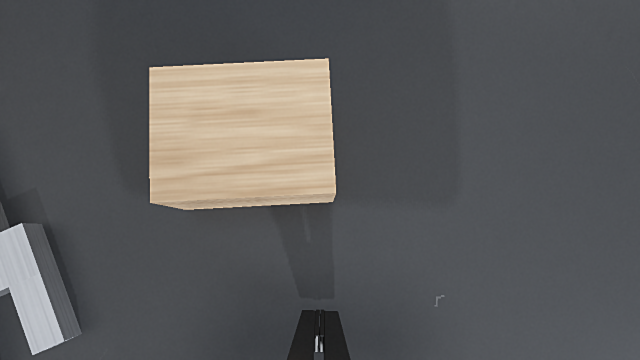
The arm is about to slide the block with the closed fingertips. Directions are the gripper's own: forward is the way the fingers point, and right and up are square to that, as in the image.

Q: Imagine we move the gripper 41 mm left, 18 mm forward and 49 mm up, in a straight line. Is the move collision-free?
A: No.

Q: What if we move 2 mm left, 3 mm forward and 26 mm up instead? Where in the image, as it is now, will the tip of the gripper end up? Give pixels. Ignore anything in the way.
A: [317, 254]
